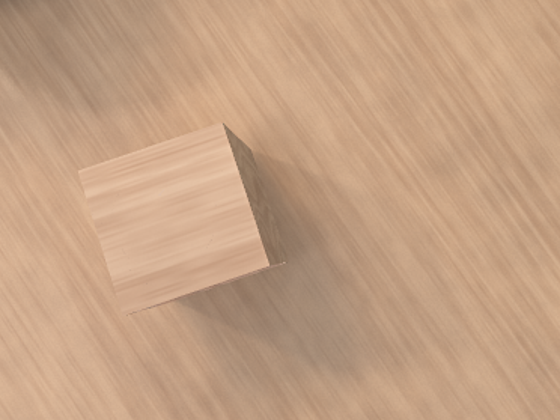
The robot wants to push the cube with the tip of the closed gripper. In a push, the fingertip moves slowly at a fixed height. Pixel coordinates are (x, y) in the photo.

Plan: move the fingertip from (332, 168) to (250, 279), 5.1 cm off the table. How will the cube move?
It slides, and turns clockwise by about 30° (seen from above).
